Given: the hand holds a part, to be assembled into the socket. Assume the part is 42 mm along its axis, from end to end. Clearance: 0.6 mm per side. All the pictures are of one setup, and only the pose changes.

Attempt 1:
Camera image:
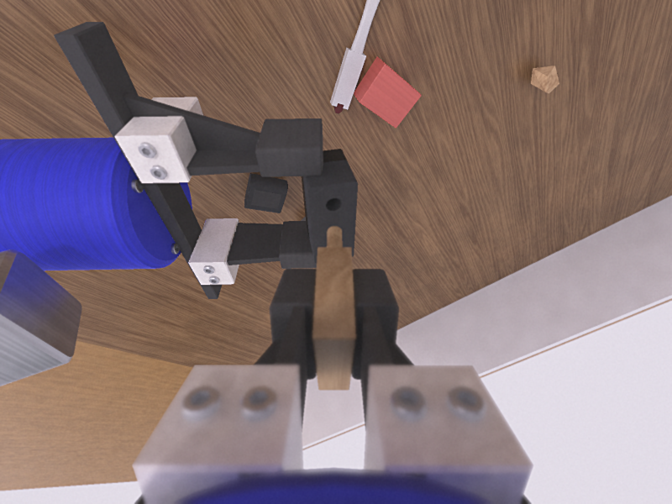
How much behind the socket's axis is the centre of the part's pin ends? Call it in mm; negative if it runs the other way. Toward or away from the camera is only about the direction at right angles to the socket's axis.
-1.8

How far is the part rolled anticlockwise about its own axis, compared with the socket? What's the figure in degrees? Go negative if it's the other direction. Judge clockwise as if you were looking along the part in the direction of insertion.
-0.7

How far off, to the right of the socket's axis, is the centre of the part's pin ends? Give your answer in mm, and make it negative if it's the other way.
-2.8

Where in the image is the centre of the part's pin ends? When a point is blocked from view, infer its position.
[334, 253]

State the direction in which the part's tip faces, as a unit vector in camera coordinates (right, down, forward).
[0.00, -0.74, 0.67]

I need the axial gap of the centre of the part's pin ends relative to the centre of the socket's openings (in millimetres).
14.8

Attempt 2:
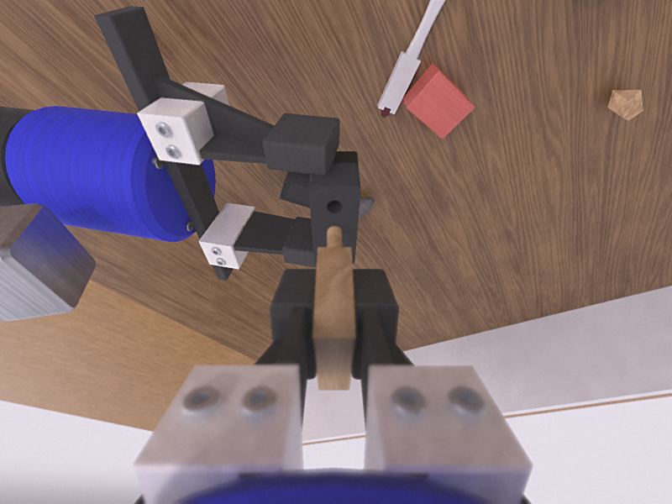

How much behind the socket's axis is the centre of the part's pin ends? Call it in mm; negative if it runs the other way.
0.0

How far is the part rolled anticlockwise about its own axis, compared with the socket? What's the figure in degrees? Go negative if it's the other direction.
0.0

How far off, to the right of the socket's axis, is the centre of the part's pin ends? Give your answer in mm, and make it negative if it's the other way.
0.0

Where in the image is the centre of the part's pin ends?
[334, 253]

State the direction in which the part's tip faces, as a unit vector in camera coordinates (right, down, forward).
[0.00, -0.74, 0.67]

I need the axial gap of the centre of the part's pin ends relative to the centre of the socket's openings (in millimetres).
12.4

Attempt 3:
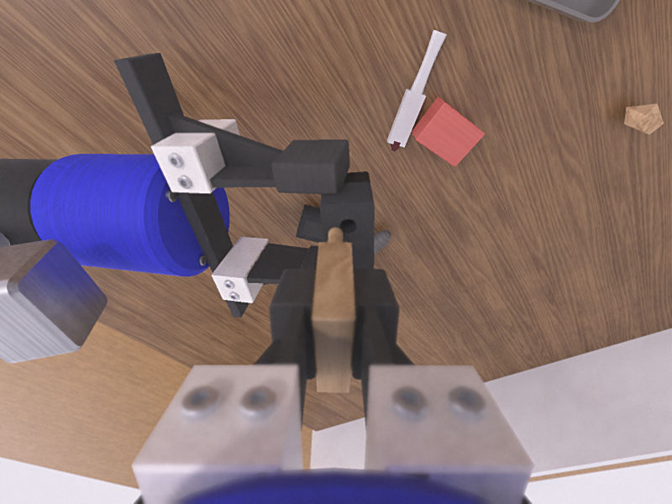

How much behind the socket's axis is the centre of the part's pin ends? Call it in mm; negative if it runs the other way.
1.8

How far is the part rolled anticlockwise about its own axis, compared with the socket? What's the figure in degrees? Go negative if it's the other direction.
-4.7

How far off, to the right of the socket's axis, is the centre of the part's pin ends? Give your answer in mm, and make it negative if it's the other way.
-5.3

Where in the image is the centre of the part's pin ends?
[335, 257]

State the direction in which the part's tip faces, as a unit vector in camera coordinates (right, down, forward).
[0.01, -0.64, 0.77]

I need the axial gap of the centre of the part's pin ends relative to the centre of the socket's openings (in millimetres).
0.9

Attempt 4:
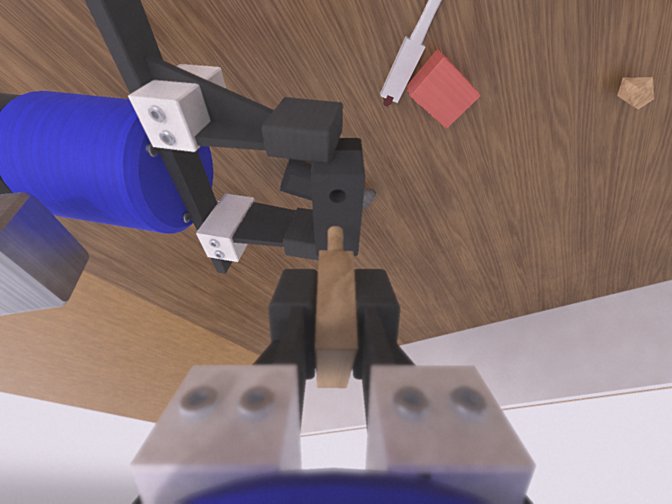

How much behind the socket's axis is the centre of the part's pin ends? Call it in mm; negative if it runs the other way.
4.0

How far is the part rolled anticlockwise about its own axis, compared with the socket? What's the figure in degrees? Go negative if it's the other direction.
-1.9

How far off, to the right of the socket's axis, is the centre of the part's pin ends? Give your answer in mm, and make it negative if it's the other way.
-1.2

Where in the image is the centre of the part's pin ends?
[334, 251]

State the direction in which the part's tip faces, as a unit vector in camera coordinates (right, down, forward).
[0.00, -0.79, 0.61]

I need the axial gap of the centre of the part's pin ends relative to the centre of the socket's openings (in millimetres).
11.7

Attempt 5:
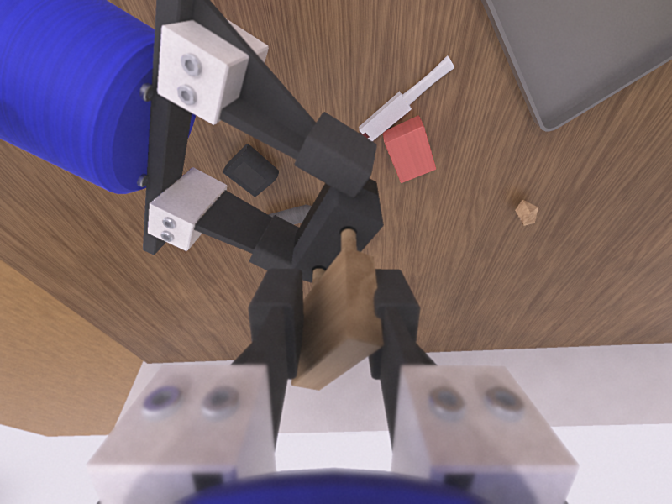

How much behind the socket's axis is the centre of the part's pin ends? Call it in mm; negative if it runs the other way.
0.3

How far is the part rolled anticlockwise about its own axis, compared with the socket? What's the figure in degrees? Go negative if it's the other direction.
0.0

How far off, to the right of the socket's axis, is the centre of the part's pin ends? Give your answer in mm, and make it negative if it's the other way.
0.1

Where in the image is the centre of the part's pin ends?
[332, 253]

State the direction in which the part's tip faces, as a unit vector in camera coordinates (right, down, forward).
[0.00, -0.73, 0.68]

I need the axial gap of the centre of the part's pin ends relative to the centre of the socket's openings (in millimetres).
0.3
